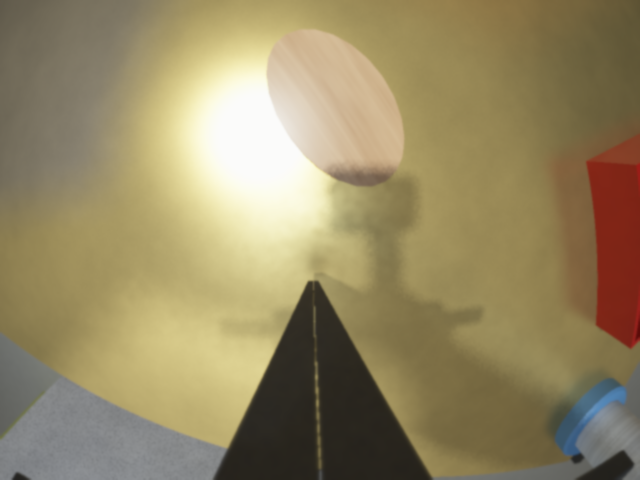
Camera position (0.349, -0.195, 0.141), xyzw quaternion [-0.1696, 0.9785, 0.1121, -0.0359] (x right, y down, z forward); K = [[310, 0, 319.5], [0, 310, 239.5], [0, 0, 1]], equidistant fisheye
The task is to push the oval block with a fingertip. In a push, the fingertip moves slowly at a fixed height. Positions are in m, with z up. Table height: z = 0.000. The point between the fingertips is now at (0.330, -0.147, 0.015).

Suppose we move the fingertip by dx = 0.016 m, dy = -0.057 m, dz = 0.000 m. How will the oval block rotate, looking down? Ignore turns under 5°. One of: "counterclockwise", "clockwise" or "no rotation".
no rotation

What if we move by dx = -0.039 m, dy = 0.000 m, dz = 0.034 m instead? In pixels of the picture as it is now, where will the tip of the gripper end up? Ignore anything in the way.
(415, 351)
